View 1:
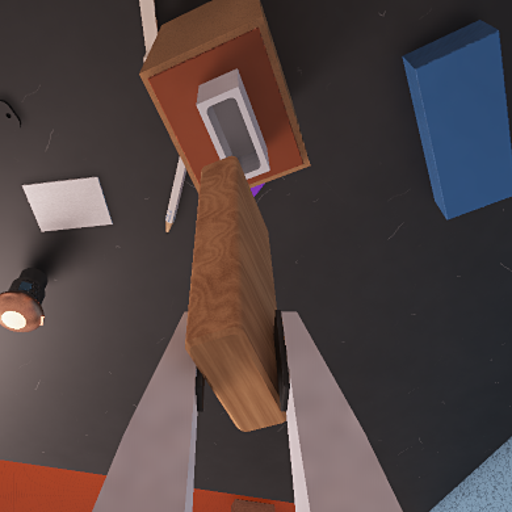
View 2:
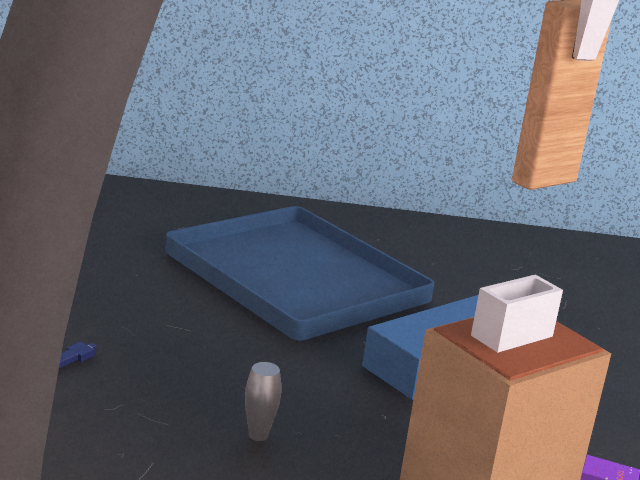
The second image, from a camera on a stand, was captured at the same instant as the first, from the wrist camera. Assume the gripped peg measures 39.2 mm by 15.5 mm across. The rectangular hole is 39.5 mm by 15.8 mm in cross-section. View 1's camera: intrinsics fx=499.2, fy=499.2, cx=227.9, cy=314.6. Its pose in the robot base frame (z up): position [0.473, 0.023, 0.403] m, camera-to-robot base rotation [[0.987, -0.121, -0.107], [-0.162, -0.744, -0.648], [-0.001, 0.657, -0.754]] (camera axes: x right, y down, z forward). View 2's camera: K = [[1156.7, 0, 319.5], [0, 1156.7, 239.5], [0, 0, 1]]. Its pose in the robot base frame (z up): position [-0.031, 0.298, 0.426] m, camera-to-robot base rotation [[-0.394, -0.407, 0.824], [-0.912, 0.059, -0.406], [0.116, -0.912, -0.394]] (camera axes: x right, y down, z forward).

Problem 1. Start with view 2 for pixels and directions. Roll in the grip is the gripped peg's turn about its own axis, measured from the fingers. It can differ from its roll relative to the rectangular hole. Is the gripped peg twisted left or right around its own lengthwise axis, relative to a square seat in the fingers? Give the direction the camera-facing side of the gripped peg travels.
Right
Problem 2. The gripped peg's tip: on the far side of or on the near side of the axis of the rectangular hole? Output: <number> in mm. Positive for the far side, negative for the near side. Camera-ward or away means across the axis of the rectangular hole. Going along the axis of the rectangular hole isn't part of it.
0.0
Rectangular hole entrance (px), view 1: (234, 139)
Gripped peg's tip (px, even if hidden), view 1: (236, 202)
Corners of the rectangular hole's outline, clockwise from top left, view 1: (204, 108), (234, 95), (262, 167), (234, 178)
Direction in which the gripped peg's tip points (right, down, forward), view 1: [0.00, -0.66, 0.76]
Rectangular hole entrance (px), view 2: (521, 289)
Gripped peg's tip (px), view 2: (543, 181)
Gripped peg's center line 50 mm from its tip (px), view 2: (561, 94)
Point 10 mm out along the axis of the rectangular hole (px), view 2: (525, 273)
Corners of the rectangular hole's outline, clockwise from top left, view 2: (487, 289), (535, 277), (555, 288), (507, 301)
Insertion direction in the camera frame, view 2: [-0.12, 0.91, 0.39]
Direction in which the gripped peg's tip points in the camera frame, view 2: [-0.11, 0.91, 0.39]
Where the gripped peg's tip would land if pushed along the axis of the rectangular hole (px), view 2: (521, 289)
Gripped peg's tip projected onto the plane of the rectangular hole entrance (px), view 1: (234, 139)
